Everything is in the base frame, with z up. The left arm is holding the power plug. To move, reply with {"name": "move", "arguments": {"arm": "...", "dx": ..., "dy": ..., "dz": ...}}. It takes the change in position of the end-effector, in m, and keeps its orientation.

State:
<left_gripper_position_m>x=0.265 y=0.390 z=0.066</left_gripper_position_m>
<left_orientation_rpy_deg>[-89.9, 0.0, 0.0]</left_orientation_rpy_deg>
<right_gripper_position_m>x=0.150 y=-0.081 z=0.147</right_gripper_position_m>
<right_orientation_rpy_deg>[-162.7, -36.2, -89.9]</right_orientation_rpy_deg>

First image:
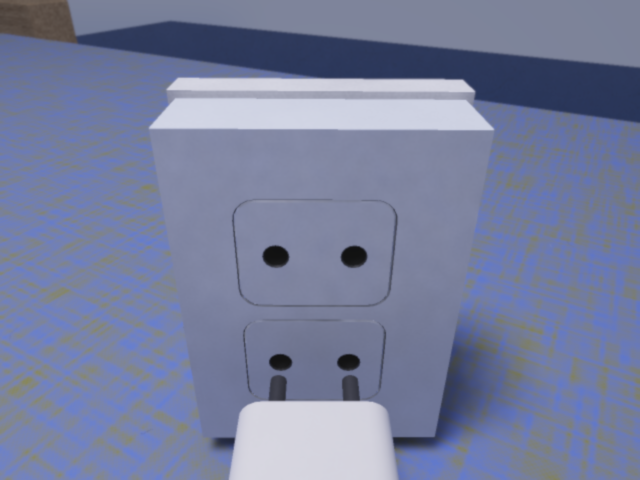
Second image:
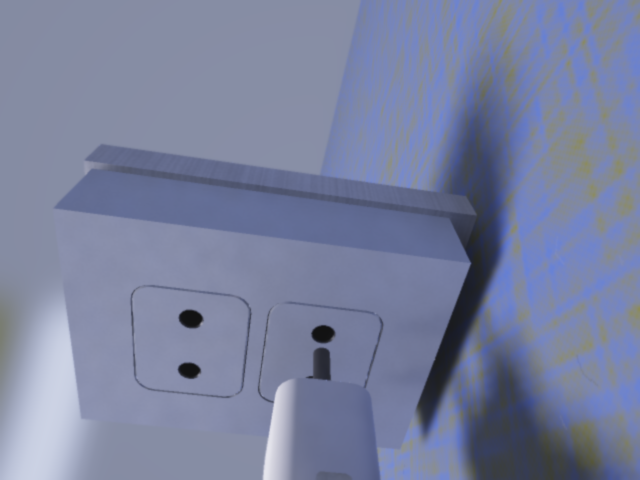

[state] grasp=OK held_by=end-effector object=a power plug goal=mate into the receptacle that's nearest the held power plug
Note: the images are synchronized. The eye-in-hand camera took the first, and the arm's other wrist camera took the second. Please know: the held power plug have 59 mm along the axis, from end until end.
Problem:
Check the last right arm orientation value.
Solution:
[-162.7, -36.2, -89.9]

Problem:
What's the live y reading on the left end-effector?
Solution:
0.390 m
